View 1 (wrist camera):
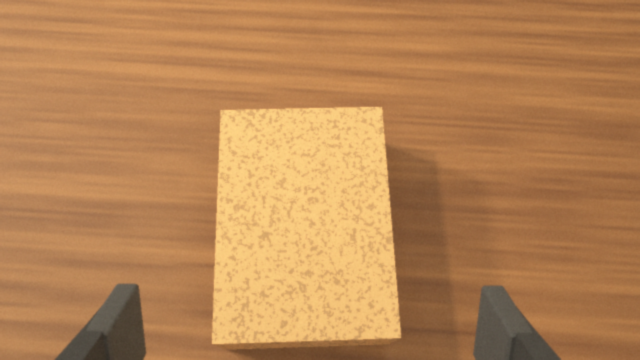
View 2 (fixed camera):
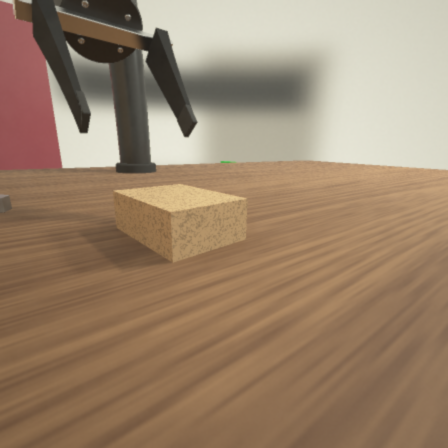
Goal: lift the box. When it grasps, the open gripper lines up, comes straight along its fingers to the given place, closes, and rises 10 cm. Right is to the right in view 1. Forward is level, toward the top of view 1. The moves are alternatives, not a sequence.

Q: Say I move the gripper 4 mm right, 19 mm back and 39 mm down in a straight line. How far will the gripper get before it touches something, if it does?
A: All the way

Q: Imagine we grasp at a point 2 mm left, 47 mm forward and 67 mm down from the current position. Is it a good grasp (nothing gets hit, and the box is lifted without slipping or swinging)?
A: Yes

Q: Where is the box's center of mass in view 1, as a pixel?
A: (304, 227)

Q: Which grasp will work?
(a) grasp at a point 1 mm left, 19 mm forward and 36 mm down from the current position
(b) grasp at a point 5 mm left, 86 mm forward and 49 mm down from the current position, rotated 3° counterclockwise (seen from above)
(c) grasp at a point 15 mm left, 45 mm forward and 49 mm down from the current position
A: (b)

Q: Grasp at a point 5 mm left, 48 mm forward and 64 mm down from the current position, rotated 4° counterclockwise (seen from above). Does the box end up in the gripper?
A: Yes

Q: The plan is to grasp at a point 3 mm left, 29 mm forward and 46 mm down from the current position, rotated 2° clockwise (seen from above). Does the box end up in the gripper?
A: Yes

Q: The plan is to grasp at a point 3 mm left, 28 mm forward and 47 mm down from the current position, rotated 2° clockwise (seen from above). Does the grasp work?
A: Yes

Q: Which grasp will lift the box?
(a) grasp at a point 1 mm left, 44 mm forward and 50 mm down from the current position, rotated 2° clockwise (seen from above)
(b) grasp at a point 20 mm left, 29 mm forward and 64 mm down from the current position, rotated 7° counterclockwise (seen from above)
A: (a)

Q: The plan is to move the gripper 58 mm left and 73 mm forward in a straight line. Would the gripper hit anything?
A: No
